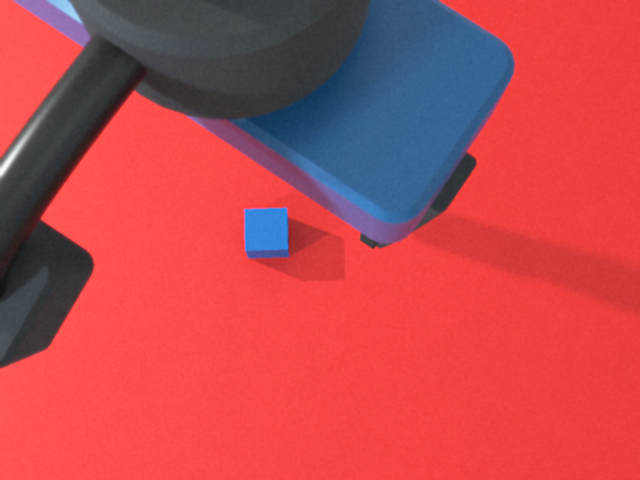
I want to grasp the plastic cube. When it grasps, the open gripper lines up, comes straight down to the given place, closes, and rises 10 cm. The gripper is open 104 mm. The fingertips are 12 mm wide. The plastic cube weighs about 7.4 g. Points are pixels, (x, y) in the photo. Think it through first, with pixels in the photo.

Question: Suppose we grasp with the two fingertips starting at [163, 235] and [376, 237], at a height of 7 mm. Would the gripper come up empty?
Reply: Way in: clear.
The fingers overlap it by 13 mm from their tips.
Width at the pads: 20 mm
Once gripped, the pads press on it head-on.
Weight: about 7.4 g
Center of mass: [267, 233], 1 mm horizontally from the middle of where it's gripped
The pads can hold that.
Answer: No
